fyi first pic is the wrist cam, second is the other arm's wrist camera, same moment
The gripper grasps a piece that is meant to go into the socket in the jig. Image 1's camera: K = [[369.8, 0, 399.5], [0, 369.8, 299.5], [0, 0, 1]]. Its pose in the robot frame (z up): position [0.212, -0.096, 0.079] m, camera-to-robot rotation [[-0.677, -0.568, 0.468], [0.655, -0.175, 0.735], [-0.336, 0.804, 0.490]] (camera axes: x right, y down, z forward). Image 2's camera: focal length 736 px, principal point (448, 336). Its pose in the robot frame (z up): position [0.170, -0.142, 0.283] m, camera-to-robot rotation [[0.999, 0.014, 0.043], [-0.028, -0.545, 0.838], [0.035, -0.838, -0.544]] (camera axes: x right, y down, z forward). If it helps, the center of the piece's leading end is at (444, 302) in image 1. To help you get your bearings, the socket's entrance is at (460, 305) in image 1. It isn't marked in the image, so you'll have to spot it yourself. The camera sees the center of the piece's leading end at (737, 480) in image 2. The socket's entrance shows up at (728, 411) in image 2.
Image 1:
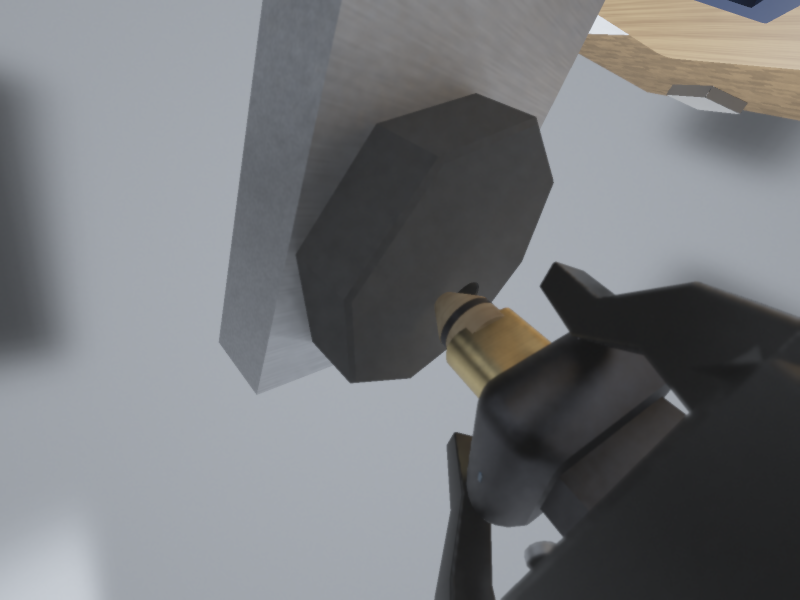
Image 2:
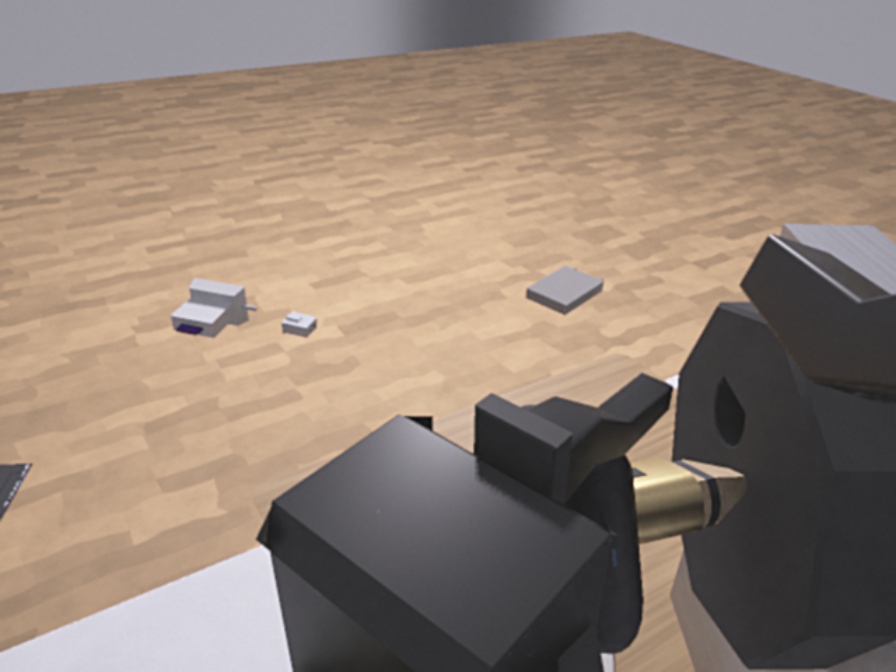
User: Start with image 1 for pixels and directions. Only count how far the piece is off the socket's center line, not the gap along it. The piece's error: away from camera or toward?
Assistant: Toward the camera.
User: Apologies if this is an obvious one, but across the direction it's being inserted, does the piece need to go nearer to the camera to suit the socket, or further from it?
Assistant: further
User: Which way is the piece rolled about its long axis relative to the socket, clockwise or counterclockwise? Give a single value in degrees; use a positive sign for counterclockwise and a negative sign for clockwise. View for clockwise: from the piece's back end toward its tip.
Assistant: 26
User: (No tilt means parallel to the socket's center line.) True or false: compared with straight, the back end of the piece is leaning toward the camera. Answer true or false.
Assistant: true
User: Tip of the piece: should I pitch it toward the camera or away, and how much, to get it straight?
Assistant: Toward, 13°
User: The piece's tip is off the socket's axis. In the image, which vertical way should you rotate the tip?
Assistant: Down
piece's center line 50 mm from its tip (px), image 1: (557, 411)
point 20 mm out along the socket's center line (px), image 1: (500, 335)
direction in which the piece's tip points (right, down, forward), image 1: [-0.51, -0.57, 0.64]
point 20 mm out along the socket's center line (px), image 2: (663, 410)
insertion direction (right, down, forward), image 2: [1.00, 0.01, 0.04]
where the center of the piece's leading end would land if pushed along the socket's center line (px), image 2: (747, 480)
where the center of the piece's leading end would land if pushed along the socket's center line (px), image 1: (438, 297)
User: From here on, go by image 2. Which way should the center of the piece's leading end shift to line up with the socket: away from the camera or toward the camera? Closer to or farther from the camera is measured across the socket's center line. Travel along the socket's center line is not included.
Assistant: away
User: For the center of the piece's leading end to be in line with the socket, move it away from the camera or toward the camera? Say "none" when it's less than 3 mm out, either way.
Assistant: away
